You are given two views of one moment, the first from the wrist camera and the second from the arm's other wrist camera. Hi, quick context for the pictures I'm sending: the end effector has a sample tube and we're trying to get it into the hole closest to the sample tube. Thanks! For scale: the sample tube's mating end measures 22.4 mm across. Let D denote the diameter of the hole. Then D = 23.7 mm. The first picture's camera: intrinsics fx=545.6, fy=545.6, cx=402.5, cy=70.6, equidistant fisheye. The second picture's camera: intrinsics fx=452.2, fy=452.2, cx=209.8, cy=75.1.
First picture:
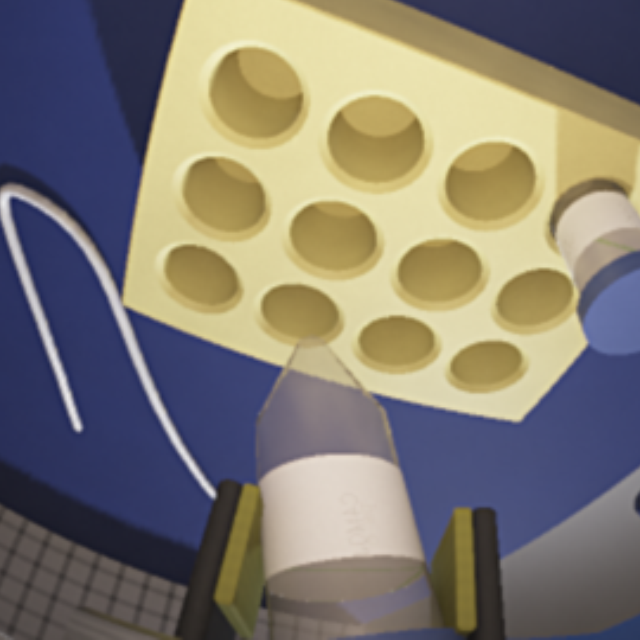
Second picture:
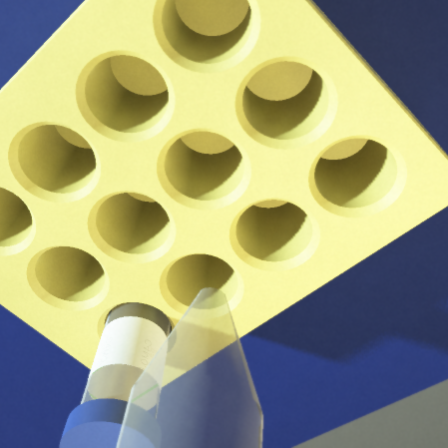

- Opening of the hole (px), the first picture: (332, 241)
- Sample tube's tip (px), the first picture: (311, 345)
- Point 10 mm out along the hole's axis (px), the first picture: (328, 264)
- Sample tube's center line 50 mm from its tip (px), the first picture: (348, 587)
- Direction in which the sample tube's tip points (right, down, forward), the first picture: [-0.21, -0.32, 0.92]
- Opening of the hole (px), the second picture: (203, 170)
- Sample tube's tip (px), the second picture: (212, 296)
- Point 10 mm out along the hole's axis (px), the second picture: (201, 191)
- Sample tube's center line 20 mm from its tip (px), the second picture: (195, 406)
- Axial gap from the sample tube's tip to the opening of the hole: 42.4 mm
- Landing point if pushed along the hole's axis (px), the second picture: (219, 178)
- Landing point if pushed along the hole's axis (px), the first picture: (332, 225)
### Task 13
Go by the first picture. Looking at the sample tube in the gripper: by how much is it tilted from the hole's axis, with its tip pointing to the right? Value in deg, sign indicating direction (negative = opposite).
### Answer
-11.6
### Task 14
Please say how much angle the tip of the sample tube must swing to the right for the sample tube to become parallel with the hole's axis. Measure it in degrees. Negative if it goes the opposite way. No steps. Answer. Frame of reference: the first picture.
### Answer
11.6
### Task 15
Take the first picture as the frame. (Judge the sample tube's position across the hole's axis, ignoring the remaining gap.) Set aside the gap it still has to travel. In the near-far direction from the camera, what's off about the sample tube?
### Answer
It's too near the camera.
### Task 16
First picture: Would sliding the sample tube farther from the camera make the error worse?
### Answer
No
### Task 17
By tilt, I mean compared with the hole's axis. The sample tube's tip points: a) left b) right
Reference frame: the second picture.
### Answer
b
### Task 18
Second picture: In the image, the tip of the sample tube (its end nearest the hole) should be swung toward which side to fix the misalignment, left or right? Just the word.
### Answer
left
